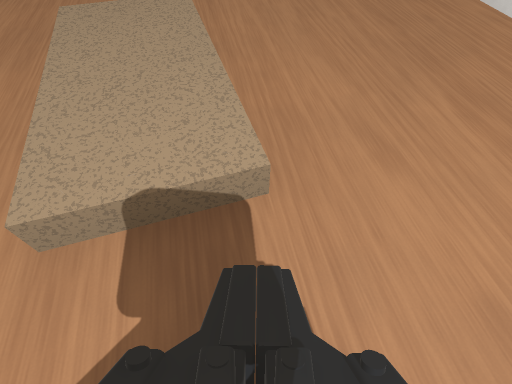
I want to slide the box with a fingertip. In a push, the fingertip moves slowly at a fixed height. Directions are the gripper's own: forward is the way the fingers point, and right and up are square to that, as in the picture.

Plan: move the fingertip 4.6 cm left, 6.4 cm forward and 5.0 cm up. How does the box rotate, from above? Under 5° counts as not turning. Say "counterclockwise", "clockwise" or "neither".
neither

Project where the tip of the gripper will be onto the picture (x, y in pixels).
[166, 128]

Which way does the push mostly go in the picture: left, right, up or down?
up

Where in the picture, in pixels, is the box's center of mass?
[139, 77]

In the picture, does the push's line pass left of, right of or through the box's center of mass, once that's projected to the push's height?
Through it
